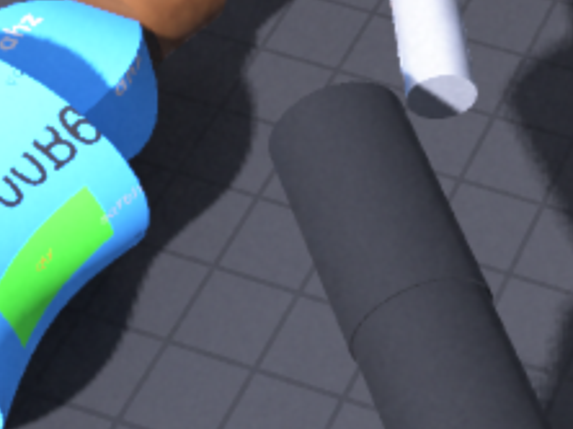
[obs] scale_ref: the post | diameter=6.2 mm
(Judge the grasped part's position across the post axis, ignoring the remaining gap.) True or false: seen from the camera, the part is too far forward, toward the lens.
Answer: True
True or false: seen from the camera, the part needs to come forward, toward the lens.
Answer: False
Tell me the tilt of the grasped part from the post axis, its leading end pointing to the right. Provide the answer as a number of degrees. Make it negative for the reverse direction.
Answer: -13
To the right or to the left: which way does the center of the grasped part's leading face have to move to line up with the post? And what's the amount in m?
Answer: 0.0093 m right
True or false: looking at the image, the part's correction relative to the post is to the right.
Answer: True
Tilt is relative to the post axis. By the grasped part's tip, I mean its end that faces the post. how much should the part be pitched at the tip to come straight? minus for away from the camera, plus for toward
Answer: +2°
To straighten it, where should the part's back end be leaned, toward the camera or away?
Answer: It should be leaned away from the camera.
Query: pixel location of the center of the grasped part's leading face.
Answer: [335, 128]
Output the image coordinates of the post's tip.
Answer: [441, 97]
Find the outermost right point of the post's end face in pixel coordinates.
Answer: [476, 92]
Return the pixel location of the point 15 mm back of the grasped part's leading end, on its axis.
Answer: [396, 266]
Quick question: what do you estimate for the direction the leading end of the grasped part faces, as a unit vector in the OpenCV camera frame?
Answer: [-0.43, -0.74, 0.52]
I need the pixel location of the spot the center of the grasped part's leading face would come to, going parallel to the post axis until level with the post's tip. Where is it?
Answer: [329, 80]
